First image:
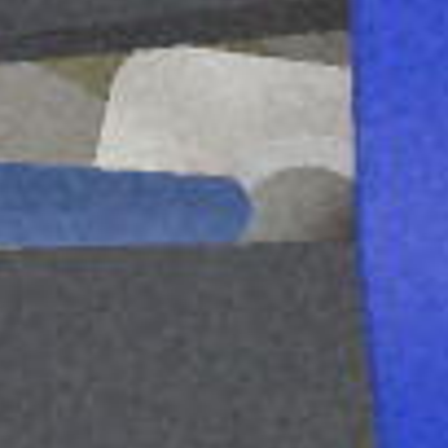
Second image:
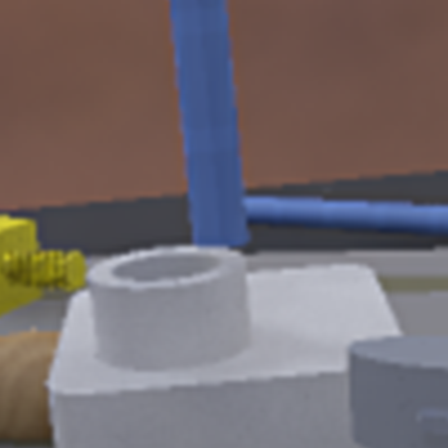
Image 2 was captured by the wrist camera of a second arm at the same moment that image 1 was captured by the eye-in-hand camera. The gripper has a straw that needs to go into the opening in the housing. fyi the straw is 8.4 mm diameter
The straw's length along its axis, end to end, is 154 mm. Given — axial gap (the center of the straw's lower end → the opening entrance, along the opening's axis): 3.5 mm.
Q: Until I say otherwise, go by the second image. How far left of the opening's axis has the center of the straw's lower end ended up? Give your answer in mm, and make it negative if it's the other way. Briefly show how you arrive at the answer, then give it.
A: Leading end at [221, 242], opening at [166, 266]
Gap along the axis ≈ 3.5 mm
Pushed straight in, it lands at [223, 264]
Its miss has a component of 56.5 px right
Scale that way ≈ 6.44 px/mm
Offset = 56.5 / 6.44 = 8.8 mm
Final answer: -8.8

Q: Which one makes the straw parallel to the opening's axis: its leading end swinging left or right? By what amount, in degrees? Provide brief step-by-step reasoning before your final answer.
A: Leading end at [221, 242]
30 mm back along its center line: [202, 48]
If it were straight, that would be at [202, 48]
The difference has a component of 0.0 px right
At about 6.65 px/mm, that's 0.0 / 6.65 = 0.0 mm
Its back end leans asin(0.0 / 30) = 0° that way
Final answer: 0 deg

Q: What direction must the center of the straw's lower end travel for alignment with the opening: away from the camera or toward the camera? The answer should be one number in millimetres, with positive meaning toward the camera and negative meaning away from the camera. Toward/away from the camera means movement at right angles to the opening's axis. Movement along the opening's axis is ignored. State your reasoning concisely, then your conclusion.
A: The second image: leading end at [221, 242], opening at [166, 266]
The first image: leading end at [215, 211], opening at [301, 243]
Let g be the gap along the axis, d the offset away from the second image's camera, and s the offset to the right in the second image
s ≈ 8.8 mm
In the second image it looks 2.9 mm out along the axis: 0.97 g + 0.24 d = 2.9
In the first image it looks -3.5 mm across the axis (down is positive): 0.99 d - 0.17 s = -3.5
Solving: g = 3.5 mm, d = -2.0 mm
Final answer: -2.0

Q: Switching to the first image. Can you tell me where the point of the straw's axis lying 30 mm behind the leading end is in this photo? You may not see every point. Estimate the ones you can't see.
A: [65, 206]

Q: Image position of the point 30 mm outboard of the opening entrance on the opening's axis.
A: [156, 240]

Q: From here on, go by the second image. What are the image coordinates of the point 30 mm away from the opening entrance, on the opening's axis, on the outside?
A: [146, 75]

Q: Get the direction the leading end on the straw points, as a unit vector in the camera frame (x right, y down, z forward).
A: [0.10, 0.97, 0.24]

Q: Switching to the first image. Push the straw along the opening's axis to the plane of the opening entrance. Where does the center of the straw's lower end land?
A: [231, 212]
